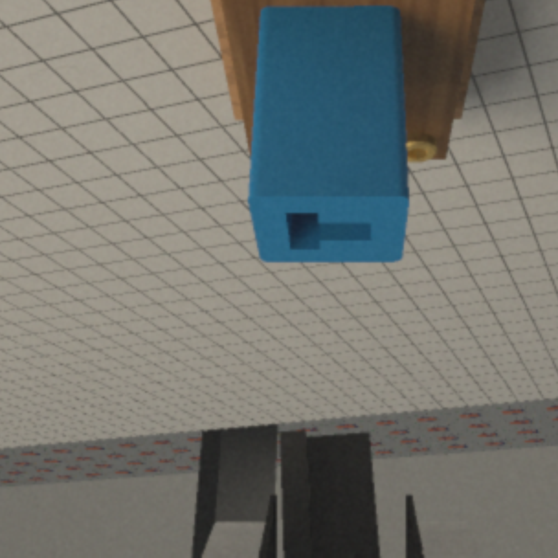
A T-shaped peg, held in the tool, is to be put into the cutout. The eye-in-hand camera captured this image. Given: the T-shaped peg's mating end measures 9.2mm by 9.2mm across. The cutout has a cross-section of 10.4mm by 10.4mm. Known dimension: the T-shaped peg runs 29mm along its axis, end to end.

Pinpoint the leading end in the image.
(325, 440)
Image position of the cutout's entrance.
(329, 231)
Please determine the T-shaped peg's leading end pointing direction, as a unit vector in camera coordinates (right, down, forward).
[-0.07, -0.82, 0.57]
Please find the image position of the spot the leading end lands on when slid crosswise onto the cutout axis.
(328, 446)
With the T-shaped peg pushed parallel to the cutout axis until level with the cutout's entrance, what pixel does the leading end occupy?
(327, 220)
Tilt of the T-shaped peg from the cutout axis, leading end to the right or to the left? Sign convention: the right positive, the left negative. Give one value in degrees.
-4
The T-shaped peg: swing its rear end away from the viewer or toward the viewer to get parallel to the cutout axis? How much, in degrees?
away, 2°
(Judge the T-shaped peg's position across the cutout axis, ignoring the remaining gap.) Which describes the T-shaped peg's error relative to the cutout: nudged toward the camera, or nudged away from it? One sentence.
It's nudged toward the camera.
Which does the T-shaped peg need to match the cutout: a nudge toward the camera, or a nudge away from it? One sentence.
It needs a nudge away from the camera.
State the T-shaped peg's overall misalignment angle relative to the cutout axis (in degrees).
4°
